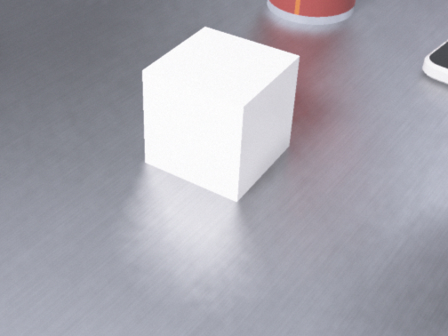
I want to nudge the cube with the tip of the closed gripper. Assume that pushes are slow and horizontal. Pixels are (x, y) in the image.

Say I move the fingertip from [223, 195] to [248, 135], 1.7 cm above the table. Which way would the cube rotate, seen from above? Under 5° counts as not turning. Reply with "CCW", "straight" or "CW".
CCW

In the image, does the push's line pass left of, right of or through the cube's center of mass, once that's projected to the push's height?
Right of it

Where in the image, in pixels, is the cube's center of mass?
[220, 110]

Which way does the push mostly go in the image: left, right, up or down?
up
